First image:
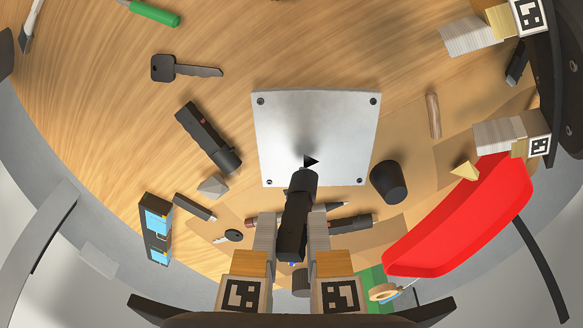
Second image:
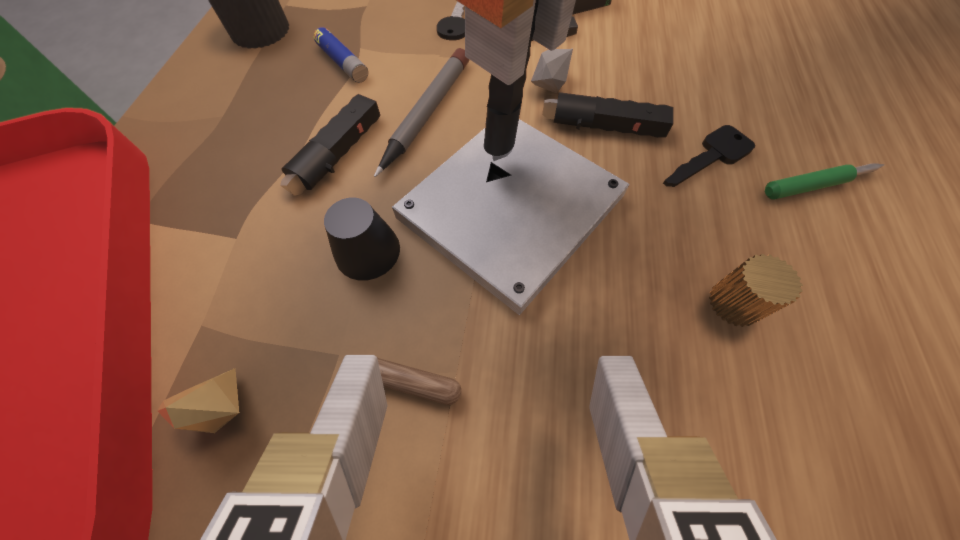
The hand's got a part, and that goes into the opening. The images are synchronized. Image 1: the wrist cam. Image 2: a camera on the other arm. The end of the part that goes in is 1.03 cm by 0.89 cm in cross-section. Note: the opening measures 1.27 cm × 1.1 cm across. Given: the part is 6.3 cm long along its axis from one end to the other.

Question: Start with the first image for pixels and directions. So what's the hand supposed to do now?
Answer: Swing the part's tail end 9.4° to the right, pivoting on its tip. Twist it 14.2° clockwise, as seen from its tail end. Move the part 2.3 mm to the right and 1.1 mm nearer to the camera. Then push it straight in.
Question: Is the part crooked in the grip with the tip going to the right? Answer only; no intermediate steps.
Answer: yes
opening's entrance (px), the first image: (309, 161)
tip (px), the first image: (306, 170)
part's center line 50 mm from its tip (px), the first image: (293, 234)
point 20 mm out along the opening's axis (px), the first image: (310, 180)
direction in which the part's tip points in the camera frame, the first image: [0.19, -0.60, 0.78]
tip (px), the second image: (497, 156)
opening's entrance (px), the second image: (496, 173)
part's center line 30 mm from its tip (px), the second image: (506, 91)
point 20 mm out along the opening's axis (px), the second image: (497, 139)
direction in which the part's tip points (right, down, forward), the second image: [-0.07, 0.57, 0.82]
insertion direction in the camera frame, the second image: [0.02, 0.45, 0.89]
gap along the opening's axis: 8.1 mm
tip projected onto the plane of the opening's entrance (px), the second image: (497, 168)
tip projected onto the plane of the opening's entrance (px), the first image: (305, 163)
